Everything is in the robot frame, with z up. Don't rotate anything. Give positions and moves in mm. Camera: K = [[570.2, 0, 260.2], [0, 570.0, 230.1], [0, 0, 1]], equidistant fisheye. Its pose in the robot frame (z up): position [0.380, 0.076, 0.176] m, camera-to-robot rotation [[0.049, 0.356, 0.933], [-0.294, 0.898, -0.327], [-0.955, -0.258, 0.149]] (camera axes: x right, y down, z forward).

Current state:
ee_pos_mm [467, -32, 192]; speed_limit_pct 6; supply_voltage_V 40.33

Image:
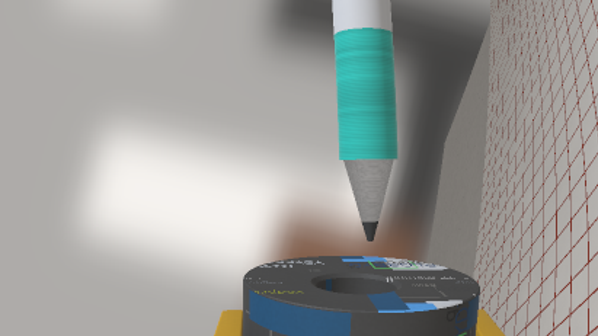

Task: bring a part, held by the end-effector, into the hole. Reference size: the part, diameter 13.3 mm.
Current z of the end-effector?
192
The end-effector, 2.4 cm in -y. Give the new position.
[467, -56, 192]
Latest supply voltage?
40.33 V
